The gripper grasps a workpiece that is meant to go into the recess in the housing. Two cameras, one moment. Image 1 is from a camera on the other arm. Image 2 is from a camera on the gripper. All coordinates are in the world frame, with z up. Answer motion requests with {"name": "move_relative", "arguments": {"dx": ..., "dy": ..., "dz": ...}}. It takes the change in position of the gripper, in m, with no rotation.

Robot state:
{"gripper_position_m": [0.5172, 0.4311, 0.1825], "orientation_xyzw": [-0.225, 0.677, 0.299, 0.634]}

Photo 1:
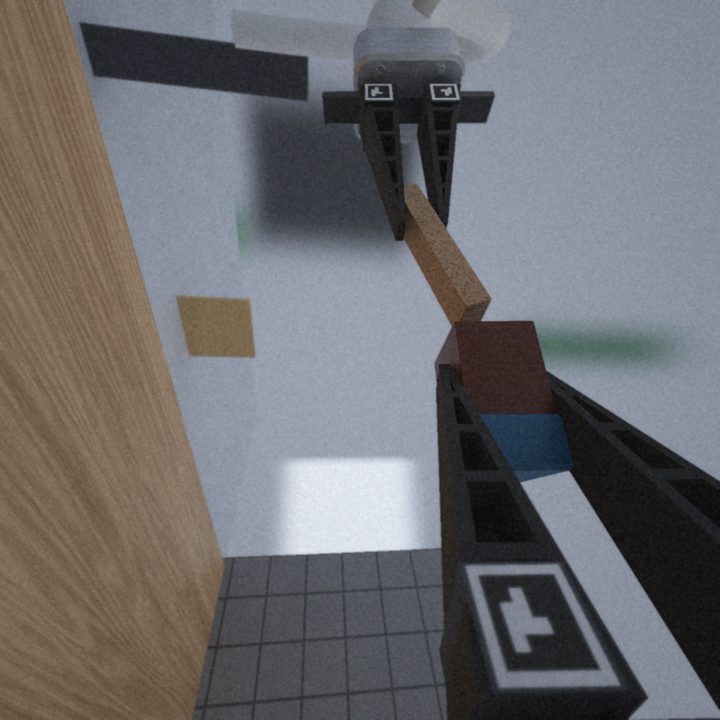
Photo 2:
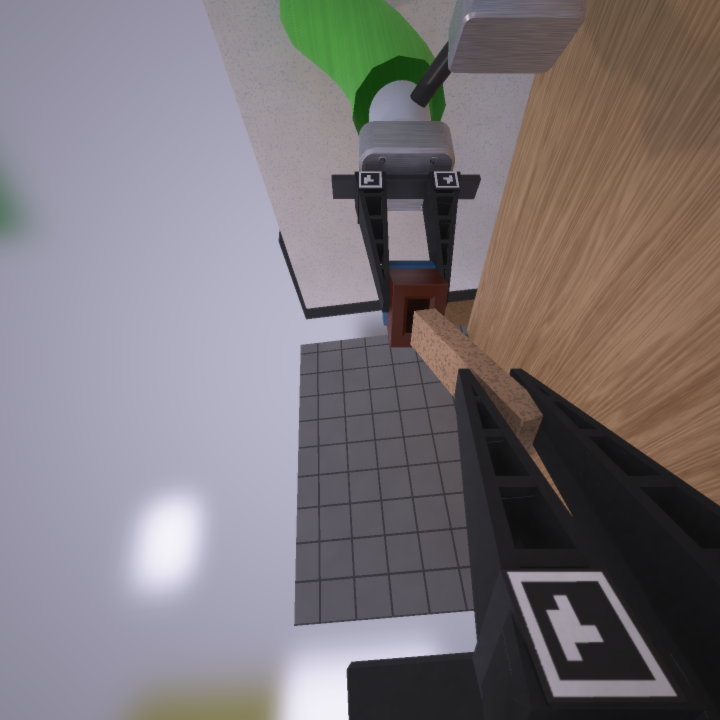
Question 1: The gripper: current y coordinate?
0.4311
